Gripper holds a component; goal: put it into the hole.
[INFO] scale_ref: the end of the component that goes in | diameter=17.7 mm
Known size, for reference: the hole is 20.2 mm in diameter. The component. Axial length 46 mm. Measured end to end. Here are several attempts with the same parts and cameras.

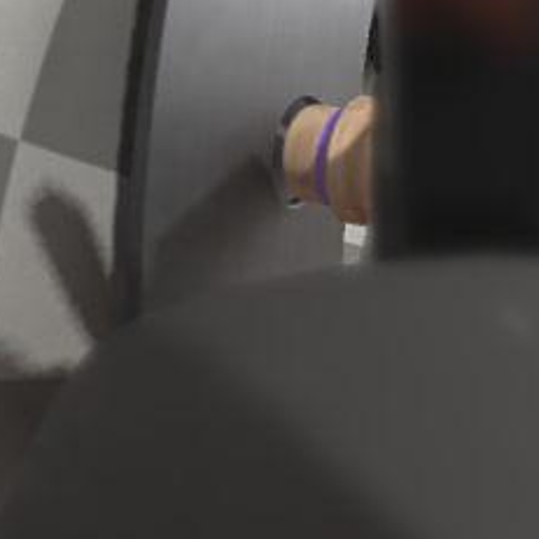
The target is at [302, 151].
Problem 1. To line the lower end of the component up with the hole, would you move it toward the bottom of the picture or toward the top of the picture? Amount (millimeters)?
0.0 mm
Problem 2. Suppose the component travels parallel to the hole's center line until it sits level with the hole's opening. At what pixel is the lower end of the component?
[302, 151]

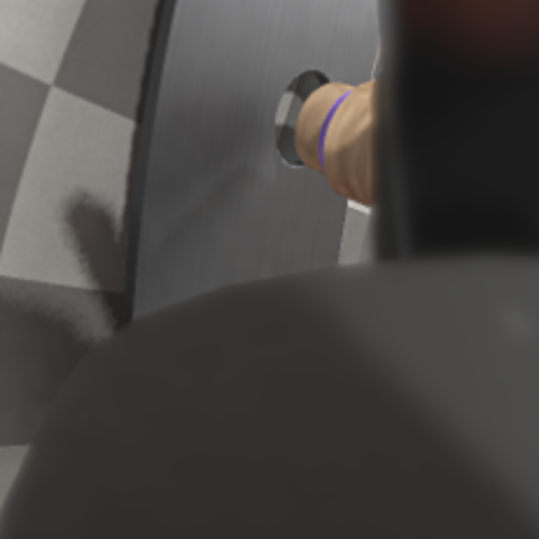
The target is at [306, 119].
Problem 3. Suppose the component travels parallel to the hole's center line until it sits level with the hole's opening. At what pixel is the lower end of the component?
[291, 117]

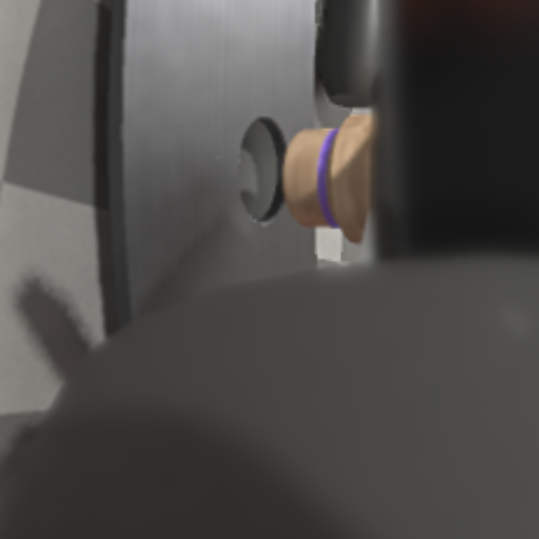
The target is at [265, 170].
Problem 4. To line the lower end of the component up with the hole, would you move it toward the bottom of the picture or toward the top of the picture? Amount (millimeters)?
1.3 mm up
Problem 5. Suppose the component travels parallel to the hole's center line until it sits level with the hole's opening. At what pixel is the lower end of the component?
[254, 177]

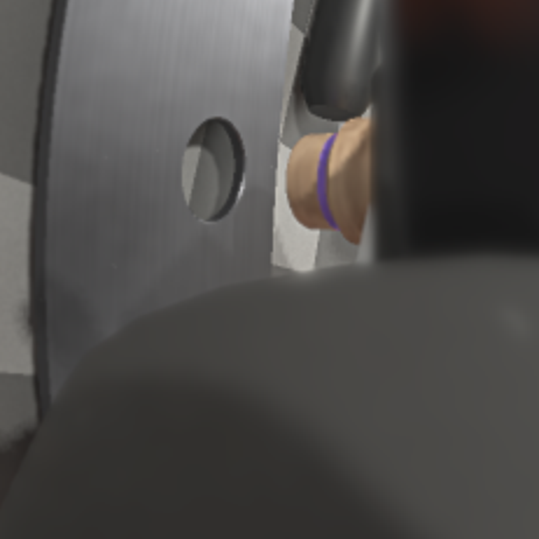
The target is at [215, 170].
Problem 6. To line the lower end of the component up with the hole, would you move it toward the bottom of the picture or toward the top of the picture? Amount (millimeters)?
0.4 mm up
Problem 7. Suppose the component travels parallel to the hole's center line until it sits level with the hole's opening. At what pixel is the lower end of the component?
[225, 174]

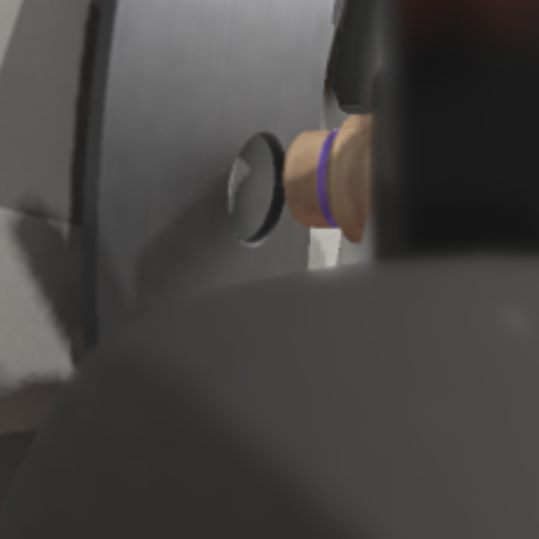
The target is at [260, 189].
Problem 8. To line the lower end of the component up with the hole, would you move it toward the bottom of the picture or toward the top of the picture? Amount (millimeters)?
3.1 mm down
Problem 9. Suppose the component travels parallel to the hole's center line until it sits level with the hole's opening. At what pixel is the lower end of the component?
[273, 174]

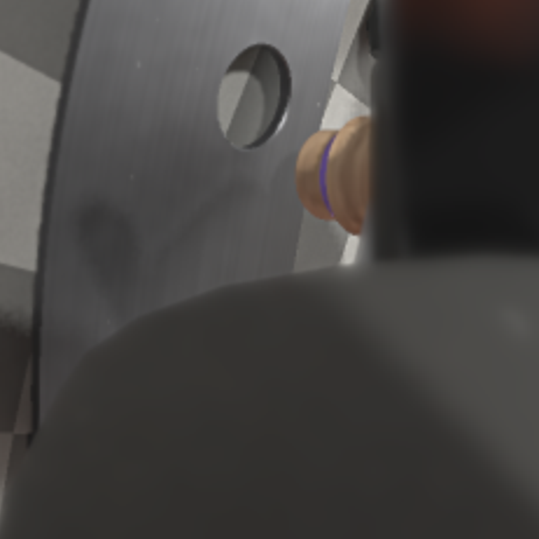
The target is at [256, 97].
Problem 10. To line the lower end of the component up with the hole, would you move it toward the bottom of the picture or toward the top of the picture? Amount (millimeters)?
11.0 mm up
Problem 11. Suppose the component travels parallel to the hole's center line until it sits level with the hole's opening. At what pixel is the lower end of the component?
[279, 161]

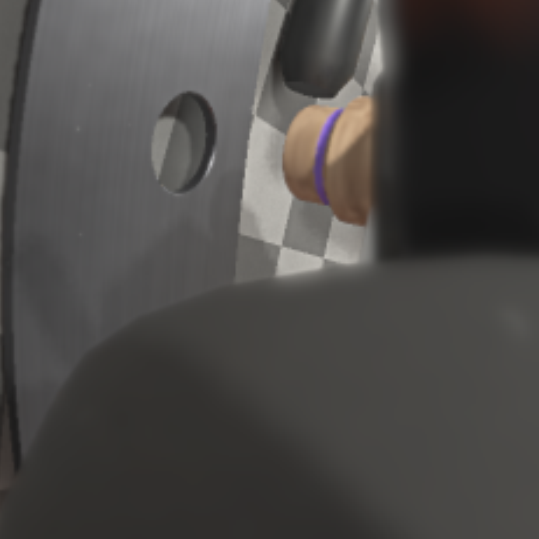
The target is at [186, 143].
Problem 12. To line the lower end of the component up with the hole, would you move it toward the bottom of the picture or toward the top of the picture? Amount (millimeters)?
2.2 mm down
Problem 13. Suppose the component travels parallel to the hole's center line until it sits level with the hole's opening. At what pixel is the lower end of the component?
[194, 134]

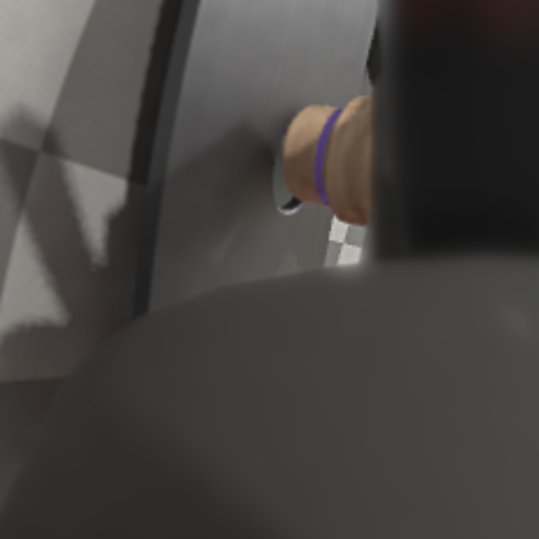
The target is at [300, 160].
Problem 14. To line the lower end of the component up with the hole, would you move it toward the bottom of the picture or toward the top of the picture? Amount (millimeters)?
1.7 mm down
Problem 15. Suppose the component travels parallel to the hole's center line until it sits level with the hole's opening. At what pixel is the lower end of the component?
[297, 150]
